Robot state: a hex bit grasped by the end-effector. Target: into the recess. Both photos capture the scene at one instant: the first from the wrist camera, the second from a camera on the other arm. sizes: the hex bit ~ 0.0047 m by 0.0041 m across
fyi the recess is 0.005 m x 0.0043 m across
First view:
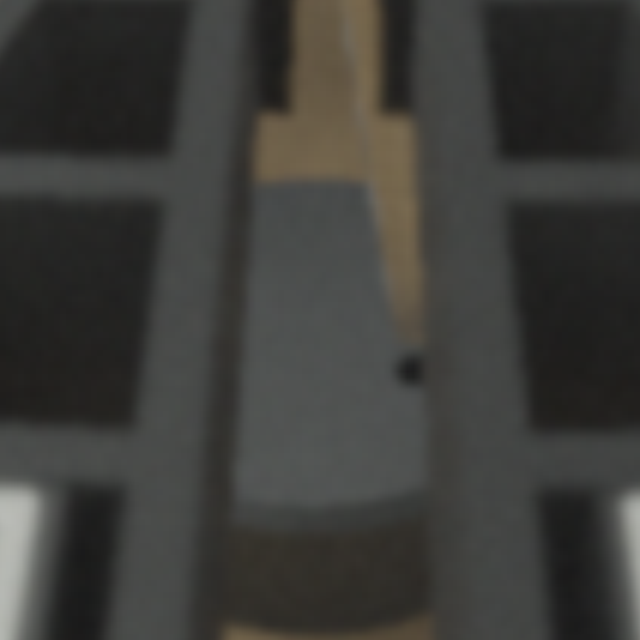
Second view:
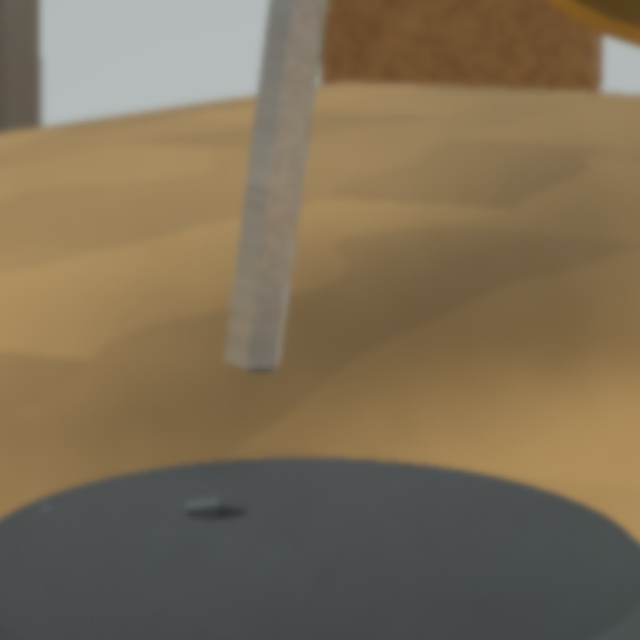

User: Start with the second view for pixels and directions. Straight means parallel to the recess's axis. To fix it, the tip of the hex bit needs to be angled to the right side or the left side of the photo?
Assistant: It needs to be angled to the right side.
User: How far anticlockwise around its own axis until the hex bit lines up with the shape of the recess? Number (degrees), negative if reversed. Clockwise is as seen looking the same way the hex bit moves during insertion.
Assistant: 8
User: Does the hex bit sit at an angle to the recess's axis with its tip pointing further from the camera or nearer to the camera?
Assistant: Further
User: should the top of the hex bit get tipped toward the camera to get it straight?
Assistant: no
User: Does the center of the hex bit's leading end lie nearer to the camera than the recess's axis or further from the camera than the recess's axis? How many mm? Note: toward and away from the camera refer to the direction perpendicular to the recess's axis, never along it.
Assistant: Further, 4.2 mm
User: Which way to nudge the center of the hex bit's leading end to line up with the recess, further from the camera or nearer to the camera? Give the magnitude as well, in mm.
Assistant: Nearer, 4.2 mm
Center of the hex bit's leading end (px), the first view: [415, 330]
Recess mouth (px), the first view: [418, 368]
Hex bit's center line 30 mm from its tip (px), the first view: [380, 91]
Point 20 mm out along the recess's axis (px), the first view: [425, 226]
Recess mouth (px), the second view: [214, 508]
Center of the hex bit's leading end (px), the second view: [251, 364]
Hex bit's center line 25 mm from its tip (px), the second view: [291, 54]
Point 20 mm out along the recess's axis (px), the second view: [211, 259]
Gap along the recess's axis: 10.7 mm
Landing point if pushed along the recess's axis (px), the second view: [252, 492]
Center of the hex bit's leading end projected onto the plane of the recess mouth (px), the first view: [411, 404]
